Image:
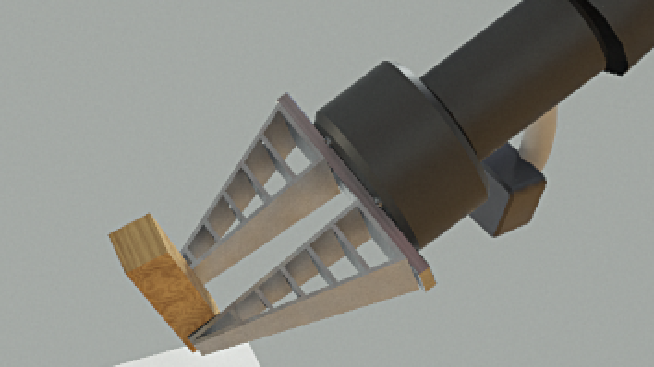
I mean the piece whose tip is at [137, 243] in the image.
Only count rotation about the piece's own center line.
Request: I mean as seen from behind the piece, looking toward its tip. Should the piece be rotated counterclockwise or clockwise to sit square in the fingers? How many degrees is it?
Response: 10.9° clockwise

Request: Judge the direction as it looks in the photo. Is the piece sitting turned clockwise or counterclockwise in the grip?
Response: Clockwise
